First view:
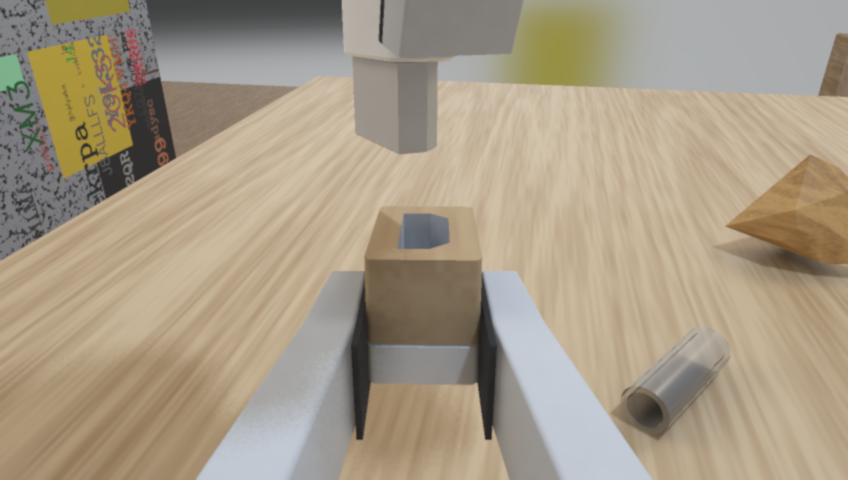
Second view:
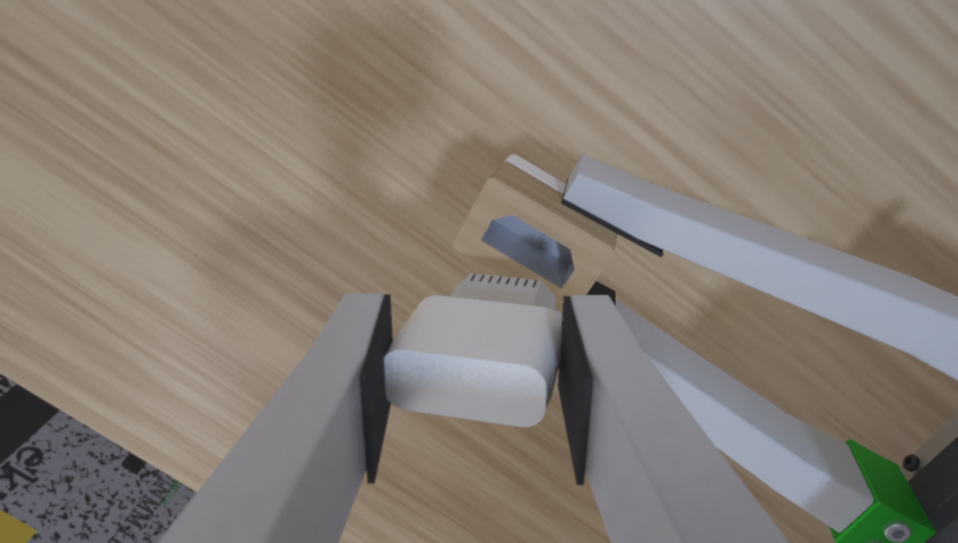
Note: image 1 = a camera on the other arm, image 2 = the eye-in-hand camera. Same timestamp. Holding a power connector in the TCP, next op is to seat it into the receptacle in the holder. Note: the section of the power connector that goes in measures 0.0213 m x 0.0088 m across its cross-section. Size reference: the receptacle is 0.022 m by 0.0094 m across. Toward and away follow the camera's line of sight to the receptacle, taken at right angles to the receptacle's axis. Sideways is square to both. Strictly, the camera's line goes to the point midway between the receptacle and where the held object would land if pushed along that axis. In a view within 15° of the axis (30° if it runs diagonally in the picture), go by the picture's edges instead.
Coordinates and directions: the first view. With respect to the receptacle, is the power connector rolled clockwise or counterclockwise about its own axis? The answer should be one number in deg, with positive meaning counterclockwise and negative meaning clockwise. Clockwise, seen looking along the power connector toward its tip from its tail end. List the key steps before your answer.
Across its tip, its midline runs from [375, 143] to [418, 140]
Matched to the receptacle, that would run from [373, 141] to [421, 142]
So it's rolled about 27° counterclockwise
Answer: +27
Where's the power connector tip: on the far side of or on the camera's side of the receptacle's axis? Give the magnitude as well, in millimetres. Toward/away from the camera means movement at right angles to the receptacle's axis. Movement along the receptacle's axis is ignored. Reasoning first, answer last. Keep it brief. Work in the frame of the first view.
The first view: tip at [397, 141], receptacle at [424, 229]
The second view: tip at [505, 295], receptacle at [531, 248]
Let g be the gap along the axis, d the offset away from the first view's camera, and s the offset to the right in the first view
s ≈ -5.1 mm
In the first view it looks 16.2 mm out along the axis: 0.95 g + 0.31 d + 0.01 s = 16.2
In the second view it looks -0.3 mm across the axis (right is positive): -1.0 d + 0.03 s = -0.3
Solving: g = 17.1 mm, d = 0.1 mm
Answer: far side, 0.1 mm
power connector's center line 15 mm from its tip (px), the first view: [396, 57]
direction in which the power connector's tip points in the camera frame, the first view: [0.00, 0.94, 0.34]
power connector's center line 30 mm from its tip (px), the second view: [471, 368]
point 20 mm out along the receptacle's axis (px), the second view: [513, 282]
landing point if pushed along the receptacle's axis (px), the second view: [520, 266]
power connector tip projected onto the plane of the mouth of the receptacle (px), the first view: [398, 229]
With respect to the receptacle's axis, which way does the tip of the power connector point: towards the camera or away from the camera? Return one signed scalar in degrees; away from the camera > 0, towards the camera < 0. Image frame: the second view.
0
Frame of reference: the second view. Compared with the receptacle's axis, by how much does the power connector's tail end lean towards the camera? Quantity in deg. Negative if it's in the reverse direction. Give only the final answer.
0
